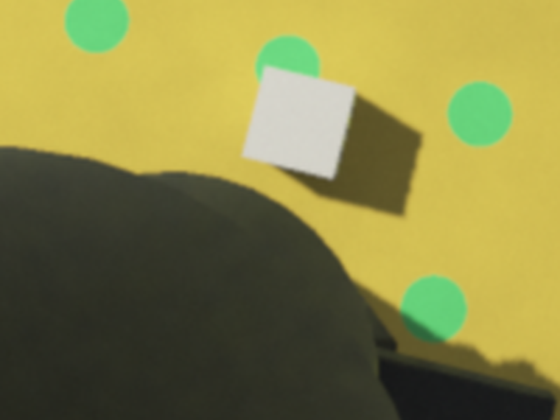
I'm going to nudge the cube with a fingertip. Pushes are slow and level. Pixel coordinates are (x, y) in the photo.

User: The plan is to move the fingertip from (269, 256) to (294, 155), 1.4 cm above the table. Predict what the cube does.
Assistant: It slides along with almost no turn.
